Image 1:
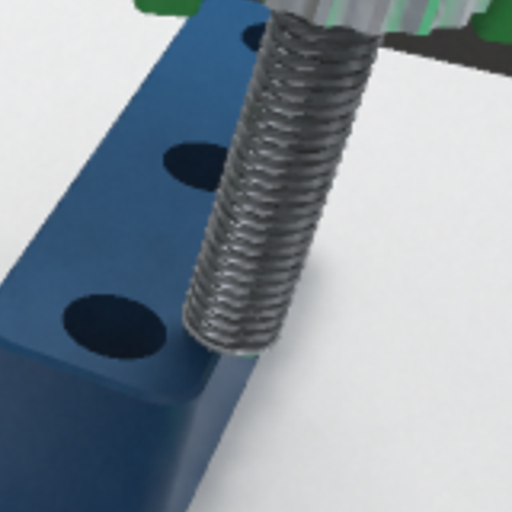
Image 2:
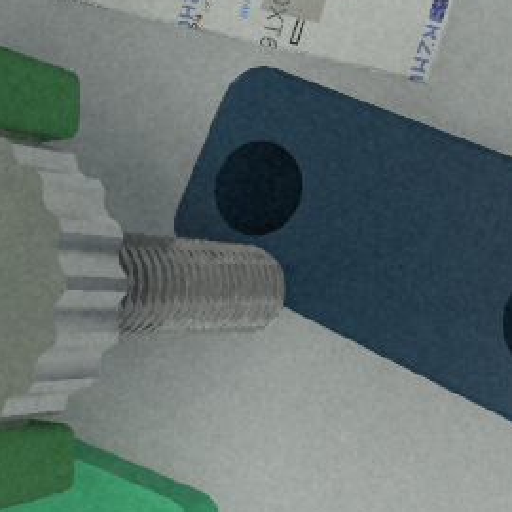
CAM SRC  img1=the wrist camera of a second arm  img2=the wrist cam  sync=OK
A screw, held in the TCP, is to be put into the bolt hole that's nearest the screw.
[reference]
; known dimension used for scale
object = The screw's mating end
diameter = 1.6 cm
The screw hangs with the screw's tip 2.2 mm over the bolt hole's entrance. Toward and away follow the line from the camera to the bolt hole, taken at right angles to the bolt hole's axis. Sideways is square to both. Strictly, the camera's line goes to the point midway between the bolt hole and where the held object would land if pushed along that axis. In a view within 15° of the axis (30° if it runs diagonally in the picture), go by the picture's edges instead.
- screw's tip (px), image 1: x=229, y=327
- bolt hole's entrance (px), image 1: x=114, y=326
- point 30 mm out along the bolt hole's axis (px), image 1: x=150, y=178
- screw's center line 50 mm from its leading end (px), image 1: x=311, y=70
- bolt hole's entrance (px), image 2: x=257, y=188
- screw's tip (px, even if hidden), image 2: x=247, y=289
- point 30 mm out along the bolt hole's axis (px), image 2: x=173, y=170
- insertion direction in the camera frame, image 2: [0.59, 0.03, 0.80]
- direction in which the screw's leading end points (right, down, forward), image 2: [0.61, 0.02, 0.79]
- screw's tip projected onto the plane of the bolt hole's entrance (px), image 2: x=252, y=289
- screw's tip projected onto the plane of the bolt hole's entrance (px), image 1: x=226, y=337

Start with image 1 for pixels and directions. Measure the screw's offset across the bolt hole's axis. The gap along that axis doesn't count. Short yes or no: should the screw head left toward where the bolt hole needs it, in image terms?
Yes

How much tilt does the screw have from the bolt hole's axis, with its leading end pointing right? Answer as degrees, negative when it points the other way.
-1

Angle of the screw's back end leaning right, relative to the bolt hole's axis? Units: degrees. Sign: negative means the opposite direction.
1

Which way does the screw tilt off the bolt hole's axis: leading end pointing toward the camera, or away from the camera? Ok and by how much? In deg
away, 1°

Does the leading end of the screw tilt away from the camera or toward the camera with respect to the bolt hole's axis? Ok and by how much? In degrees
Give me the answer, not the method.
away, 1°
